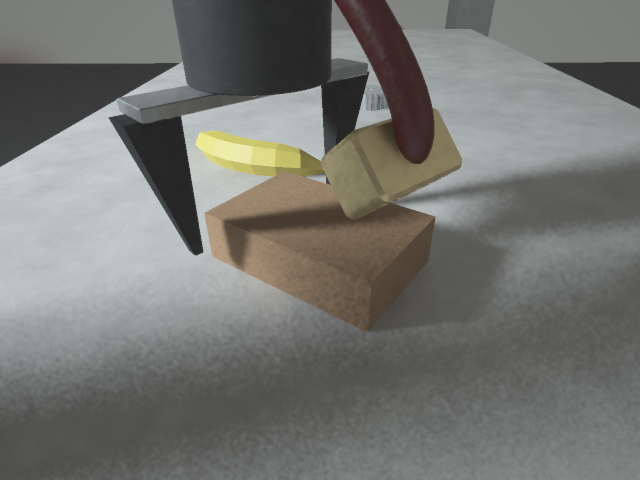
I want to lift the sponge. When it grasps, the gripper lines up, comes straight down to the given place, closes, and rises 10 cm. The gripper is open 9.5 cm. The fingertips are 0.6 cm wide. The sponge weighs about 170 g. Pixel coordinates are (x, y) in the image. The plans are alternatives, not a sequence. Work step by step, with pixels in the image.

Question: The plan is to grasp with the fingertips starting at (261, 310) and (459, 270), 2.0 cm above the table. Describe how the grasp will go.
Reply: Way in: clear.
The fingers overlap it by 1.0 cm from their tips.
They meet a corner or a slope.
That's too steep for friction to hold.
Answer: It slips out as the fingers close.

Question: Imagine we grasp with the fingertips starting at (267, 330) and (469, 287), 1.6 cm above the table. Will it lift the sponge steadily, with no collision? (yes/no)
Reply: Way in: clear.
The fingers overlap it by 1.4 cm from their tips.
They only catch its edge, so the first finger pushes it aside.
Answer: no
